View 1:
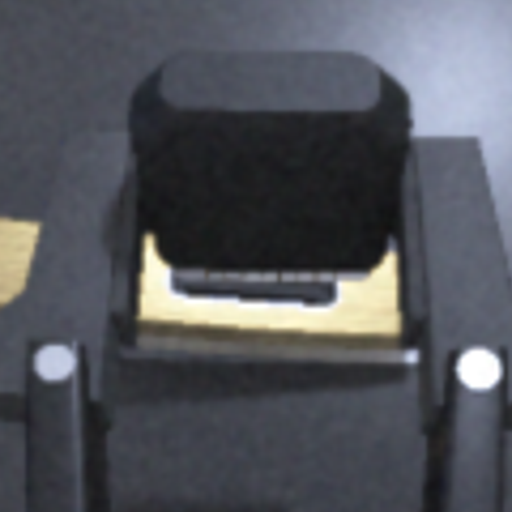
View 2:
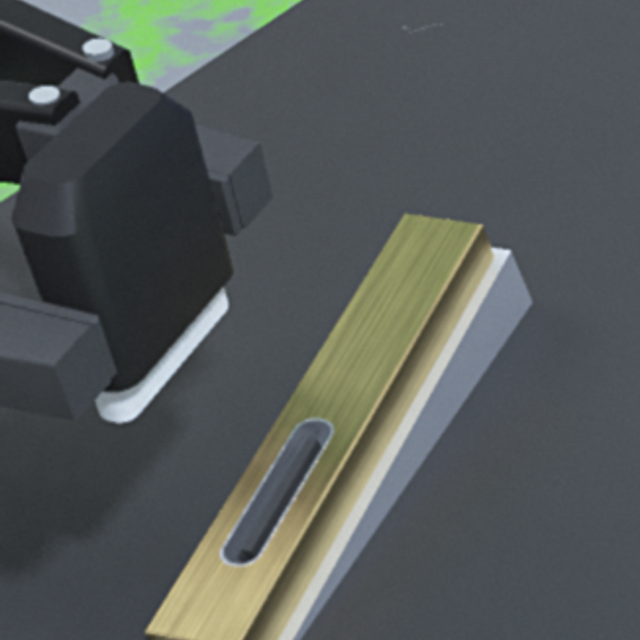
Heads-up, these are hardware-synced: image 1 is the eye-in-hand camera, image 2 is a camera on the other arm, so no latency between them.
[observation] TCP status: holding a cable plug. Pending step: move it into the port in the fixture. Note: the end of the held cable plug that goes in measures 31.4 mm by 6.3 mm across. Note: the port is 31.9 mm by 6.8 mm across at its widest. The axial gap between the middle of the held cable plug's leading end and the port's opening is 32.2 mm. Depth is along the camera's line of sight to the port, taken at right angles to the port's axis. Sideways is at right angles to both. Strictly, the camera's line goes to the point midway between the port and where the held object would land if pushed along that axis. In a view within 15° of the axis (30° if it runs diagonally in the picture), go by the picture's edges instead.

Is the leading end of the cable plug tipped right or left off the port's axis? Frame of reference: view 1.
Right
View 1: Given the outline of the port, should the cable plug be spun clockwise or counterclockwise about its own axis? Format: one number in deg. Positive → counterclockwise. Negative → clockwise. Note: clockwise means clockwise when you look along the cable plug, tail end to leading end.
0
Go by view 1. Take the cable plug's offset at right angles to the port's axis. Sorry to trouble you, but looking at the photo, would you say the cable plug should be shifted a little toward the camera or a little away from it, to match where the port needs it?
away
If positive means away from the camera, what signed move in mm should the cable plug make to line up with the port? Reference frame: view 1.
+8 mm
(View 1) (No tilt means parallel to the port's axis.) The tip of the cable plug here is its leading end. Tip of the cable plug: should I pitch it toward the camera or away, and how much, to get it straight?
Away, 4°
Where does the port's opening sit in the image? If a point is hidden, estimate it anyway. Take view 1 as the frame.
(254,285)
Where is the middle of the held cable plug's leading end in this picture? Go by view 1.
(271,263)
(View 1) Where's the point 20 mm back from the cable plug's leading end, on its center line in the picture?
(270,194)
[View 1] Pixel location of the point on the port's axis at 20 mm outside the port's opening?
(268,245)
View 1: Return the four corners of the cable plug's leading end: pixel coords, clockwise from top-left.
(169,243), (372,246), (374,282), (166,279)
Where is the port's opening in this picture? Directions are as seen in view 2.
(278,490)
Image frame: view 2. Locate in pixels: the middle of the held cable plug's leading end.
(166,357)
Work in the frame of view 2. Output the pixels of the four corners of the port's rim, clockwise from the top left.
(303,418), (336,424), (252,566), (216,559)
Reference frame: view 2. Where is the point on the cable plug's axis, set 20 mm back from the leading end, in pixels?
(136,262)
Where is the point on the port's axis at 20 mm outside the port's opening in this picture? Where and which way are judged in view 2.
(235,417)
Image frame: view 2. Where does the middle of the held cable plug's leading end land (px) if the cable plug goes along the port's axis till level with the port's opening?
(240,478)
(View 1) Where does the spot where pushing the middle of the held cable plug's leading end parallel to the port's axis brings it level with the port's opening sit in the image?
(247,326)
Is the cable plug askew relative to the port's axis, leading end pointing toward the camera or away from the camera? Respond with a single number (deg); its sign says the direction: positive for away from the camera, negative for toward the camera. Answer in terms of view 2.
0
